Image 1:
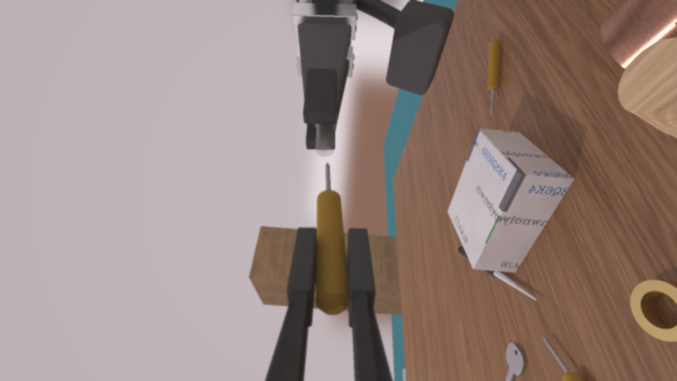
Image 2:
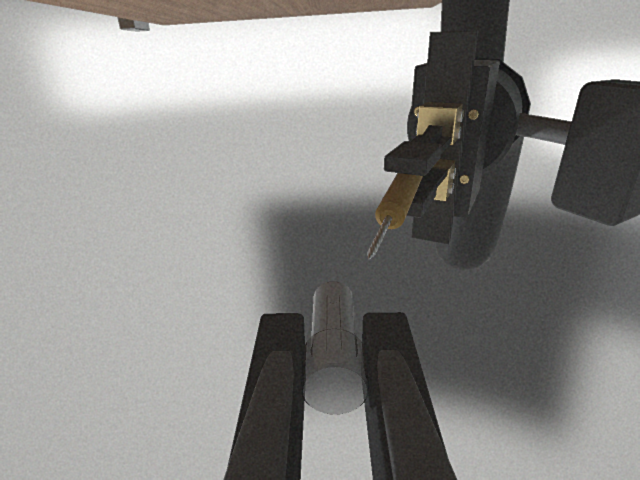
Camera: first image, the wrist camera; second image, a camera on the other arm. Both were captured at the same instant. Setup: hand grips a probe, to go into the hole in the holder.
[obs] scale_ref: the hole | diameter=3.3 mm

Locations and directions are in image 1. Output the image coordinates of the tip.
(327, 162)
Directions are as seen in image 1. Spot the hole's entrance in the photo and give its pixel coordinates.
(324, 151)
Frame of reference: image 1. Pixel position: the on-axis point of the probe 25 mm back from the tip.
(328, 192)
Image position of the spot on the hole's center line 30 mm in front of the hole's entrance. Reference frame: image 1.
(322, 196)
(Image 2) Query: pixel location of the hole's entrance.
(333, 297)
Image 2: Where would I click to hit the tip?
(368, 259)
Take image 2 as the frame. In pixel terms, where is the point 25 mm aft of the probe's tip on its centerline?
(386, 221)
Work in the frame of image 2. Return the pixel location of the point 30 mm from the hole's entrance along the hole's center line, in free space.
(332, 244)
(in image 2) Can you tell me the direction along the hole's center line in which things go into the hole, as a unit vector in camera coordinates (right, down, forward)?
[-0.02, 0.44, -0.90]
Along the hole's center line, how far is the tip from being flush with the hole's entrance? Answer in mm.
16.1 mm
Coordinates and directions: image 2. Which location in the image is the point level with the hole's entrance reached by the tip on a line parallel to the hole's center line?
(374, 289)
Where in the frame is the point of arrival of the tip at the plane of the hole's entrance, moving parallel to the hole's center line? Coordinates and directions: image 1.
(328, 138)
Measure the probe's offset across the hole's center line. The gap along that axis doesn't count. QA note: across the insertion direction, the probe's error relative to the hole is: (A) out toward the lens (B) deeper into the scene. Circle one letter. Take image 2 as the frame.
A
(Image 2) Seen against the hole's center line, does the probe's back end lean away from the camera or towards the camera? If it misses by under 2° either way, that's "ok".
ok
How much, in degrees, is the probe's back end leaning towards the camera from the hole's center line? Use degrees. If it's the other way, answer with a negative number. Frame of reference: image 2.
1
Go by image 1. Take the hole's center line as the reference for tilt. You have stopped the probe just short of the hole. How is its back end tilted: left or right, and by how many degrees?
Right, 2°
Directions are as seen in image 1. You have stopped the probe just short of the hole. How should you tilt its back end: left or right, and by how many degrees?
Left, 2°
